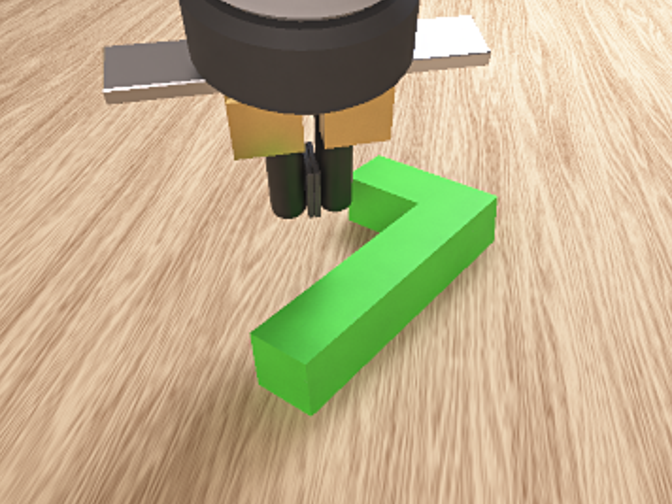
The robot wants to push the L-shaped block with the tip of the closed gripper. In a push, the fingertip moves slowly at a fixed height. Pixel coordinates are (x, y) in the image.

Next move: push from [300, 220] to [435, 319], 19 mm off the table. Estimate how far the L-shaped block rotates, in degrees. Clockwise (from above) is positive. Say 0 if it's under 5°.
-37
